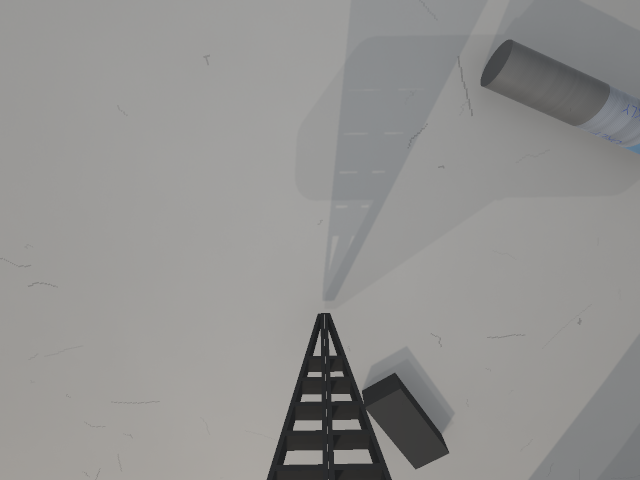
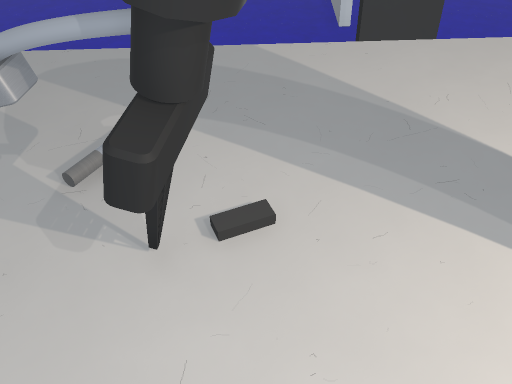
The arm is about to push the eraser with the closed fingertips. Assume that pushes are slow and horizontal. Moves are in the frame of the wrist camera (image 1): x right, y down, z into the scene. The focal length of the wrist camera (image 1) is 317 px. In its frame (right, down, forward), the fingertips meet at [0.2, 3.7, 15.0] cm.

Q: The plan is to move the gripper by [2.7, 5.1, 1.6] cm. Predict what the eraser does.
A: It slides, and turns counterclockwise by about 10° (seen from above).

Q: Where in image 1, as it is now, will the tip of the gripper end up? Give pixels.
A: [375, 408]

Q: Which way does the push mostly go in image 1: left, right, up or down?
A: down

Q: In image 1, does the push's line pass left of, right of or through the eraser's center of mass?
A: Left of it
